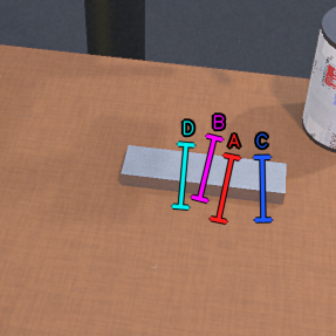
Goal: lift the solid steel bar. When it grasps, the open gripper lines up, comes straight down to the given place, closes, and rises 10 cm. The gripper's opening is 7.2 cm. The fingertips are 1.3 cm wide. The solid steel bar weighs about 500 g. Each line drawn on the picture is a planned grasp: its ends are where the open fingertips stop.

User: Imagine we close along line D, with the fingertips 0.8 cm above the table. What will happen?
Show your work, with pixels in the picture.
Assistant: Open fingertips: (180, 206) and (186, 144)
Way in: clear.
The fingers overlap it by 0.6 cm from their tips.
Width at the pads: 3.4 cm
Once gripped, the pads press on it head-on.
Weight: about 500 g
Center of mass: (204, 174), 1.8 cm horizontally from the middle of where it's gripped
The pads can hold that.
Answer: It's held firmly, and lifts cleanly.
